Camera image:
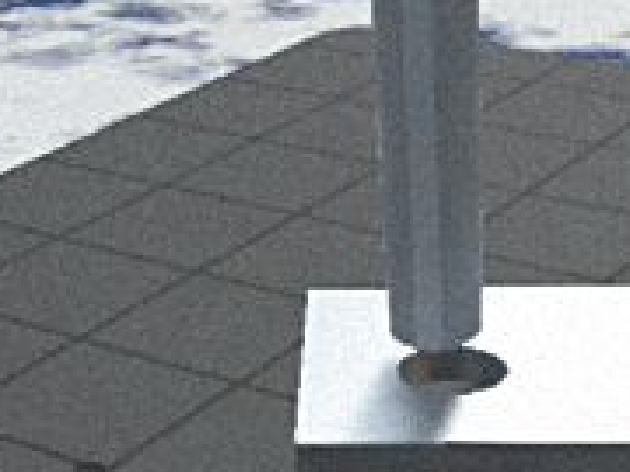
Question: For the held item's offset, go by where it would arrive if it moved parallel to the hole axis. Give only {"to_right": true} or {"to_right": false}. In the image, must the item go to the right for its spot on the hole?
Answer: {"to_right": true}

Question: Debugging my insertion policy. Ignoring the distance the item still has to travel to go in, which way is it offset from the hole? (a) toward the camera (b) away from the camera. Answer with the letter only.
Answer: b

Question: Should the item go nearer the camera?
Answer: Yes

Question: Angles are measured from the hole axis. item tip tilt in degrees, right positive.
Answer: 3

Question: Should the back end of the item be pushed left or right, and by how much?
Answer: Right, 3°

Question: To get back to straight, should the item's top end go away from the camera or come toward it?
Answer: Away

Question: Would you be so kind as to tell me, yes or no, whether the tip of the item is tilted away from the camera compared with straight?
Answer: Yes

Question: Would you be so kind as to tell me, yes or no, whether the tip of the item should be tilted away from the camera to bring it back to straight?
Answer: No
